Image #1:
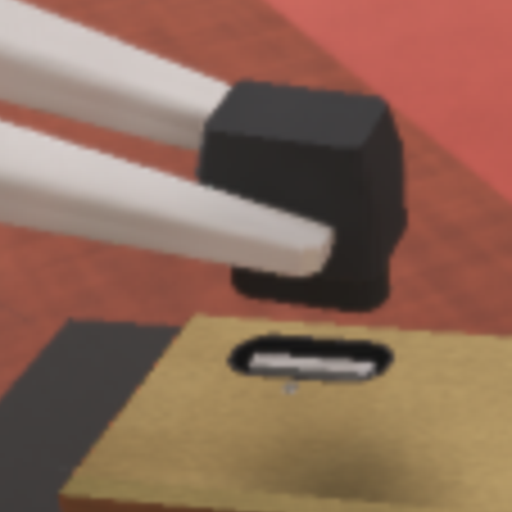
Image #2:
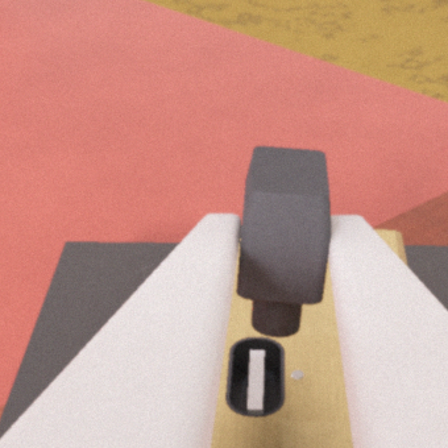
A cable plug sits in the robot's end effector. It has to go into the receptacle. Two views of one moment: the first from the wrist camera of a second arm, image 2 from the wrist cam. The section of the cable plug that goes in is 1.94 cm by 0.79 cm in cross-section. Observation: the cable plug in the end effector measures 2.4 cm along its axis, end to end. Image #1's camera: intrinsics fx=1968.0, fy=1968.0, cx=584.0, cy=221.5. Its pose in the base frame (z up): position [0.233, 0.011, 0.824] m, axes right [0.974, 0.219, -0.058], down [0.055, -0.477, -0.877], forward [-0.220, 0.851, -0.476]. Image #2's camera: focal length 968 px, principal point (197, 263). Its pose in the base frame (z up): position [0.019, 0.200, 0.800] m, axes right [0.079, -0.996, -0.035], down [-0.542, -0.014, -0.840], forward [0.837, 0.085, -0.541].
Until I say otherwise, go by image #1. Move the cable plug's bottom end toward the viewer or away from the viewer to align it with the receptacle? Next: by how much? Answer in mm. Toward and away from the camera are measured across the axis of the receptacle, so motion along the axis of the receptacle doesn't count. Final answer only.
Away, 4.0 mm

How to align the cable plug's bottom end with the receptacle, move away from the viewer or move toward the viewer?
Away

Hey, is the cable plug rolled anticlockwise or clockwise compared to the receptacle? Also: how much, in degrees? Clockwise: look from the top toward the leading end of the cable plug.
0°

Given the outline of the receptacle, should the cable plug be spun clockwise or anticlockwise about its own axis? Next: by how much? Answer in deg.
0°

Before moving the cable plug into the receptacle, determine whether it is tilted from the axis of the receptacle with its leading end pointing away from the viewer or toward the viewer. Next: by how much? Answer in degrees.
Away, 6°

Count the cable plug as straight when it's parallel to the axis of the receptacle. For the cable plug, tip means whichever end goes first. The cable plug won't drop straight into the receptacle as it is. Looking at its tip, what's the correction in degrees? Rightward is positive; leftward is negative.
+3°

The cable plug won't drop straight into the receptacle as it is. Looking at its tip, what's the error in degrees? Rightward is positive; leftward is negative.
-3°

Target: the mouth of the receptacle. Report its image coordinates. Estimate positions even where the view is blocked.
(310, 358)

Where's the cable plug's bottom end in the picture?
(311, 288)

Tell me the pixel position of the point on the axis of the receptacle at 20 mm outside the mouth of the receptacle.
(289, 217)

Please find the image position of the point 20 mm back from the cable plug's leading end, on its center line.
(299, 146)

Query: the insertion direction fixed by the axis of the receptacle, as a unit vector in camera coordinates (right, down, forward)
[0.06, 0.88, 0.48]

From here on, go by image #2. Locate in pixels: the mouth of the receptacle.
(256, 374)

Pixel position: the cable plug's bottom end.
(275, 307)

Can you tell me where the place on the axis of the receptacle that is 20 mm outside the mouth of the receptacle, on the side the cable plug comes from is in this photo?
(255, 276)

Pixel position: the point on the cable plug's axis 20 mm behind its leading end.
(287, 196)

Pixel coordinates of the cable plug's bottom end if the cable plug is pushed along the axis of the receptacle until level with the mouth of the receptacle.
(275, 364)

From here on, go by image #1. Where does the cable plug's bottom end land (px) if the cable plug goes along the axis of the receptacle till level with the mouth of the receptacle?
(323, 373)

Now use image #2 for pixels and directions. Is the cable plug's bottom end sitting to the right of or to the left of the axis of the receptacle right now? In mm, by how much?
Right, 3.2 mm

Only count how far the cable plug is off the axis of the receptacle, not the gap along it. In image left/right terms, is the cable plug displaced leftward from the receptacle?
No
